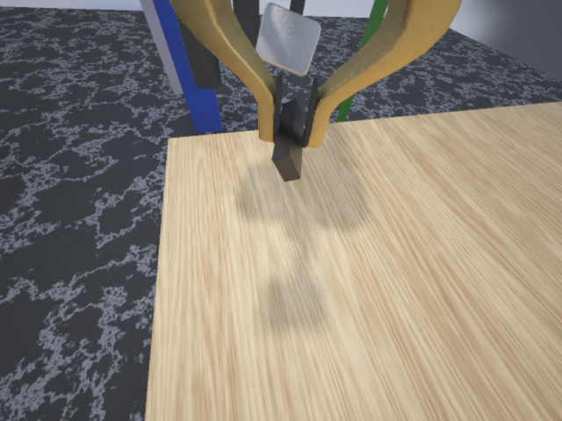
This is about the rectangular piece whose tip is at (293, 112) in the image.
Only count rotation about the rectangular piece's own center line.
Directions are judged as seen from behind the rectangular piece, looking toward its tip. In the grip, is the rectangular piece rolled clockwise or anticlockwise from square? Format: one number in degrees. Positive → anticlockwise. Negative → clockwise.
27
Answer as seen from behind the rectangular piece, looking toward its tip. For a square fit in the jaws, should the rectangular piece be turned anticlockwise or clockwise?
Clockwise
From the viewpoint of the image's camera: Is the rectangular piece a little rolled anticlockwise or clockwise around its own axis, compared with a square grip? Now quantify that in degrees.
Anticlockwise, 27°
